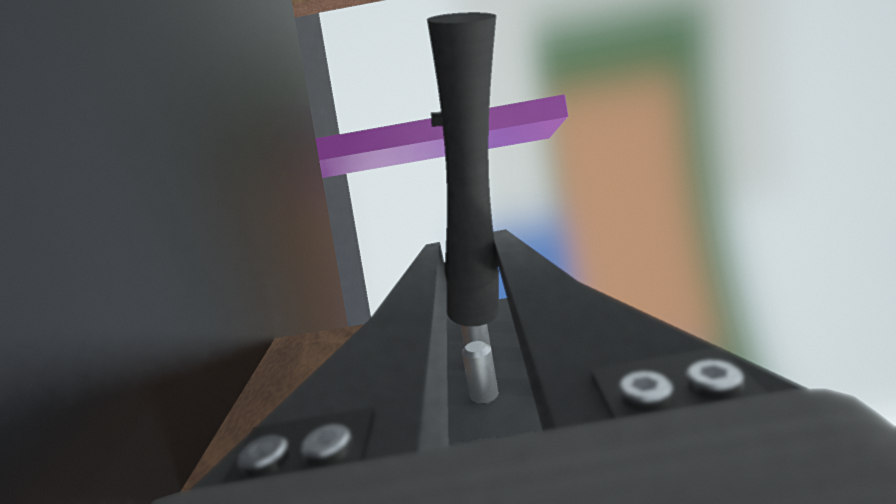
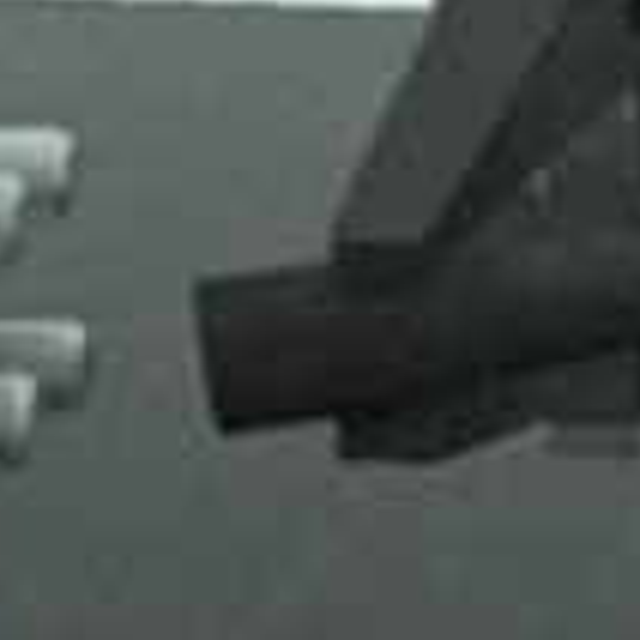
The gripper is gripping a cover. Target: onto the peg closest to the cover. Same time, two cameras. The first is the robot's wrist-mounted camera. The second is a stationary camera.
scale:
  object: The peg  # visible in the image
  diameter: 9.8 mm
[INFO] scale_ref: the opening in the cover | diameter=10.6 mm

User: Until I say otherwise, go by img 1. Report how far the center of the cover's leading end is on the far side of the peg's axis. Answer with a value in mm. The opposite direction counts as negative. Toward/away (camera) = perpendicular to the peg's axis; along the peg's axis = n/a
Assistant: 0
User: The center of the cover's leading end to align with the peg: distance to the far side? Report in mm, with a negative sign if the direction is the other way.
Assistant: 0
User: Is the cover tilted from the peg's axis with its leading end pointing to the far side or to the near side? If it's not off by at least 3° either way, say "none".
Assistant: Far side
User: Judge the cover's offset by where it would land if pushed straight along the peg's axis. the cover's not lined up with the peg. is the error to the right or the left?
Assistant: to the right
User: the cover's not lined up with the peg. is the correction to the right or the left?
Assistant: to the left
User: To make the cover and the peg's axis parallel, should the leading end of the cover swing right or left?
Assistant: Right
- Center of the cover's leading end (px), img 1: (472, 310)
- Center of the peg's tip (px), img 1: (475, 346)
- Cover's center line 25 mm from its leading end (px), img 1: (470, 243)
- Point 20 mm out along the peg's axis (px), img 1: (466, 291)
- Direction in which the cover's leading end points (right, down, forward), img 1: [0.05, 0.86, 0.51]
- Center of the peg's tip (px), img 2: (87, 367)
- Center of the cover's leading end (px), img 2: (206, 358)
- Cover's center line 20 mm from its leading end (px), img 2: (393, 330)
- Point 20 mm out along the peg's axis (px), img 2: (271, 368)
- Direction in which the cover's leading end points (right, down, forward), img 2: [-0.97, 0.16, 0.18]
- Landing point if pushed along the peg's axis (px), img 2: (87, 358)
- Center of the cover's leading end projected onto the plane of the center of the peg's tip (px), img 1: (478, 345)
